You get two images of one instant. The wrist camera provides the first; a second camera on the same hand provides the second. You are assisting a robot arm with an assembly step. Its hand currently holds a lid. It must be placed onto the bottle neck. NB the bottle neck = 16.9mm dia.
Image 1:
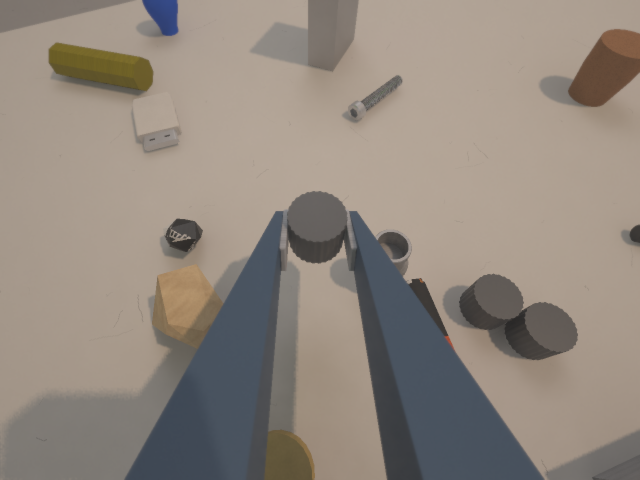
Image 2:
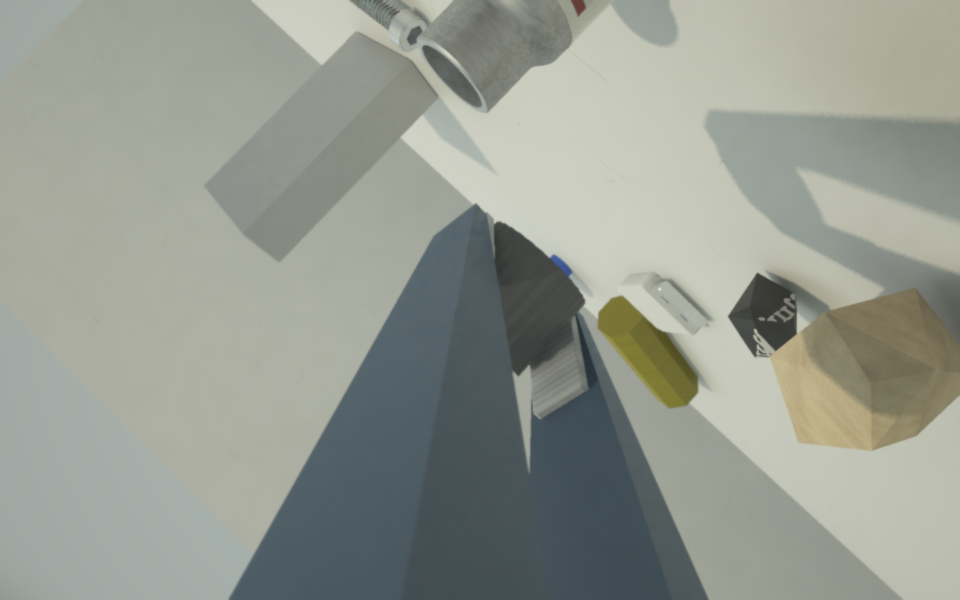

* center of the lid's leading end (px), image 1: x=315, y=239
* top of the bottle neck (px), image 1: x=392, y=245
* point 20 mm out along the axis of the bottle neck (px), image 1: x=403, y=220
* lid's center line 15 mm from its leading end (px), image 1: x=317, y=219
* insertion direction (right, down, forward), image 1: [0.00, 0.52, 0.86]
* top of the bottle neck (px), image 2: x=452, y=77
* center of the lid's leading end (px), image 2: x=540, y=262
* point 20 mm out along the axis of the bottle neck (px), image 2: x=369, y=161
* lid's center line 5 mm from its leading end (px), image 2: x=521, y=282
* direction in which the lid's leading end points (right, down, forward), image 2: [0.68, -0.73, 0.08]
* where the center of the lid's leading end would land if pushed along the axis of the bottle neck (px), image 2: x=581, y=218
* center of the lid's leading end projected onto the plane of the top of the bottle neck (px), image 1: x=315, y=251
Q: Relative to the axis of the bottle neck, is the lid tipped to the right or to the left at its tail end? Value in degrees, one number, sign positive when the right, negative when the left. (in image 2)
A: 0
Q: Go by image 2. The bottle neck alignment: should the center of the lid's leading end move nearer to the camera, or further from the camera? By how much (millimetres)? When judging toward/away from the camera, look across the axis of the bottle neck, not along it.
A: nearer, 7.7 mm
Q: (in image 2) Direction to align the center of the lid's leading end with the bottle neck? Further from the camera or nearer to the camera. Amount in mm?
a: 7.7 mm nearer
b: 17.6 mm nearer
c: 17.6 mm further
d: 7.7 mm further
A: a
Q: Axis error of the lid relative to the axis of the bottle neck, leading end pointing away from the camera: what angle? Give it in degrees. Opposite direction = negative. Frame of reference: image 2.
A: +1
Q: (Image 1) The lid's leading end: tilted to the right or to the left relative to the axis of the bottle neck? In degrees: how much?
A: 0°
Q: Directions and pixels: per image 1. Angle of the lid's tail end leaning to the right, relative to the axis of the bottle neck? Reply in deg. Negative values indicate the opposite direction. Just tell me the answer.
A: 0
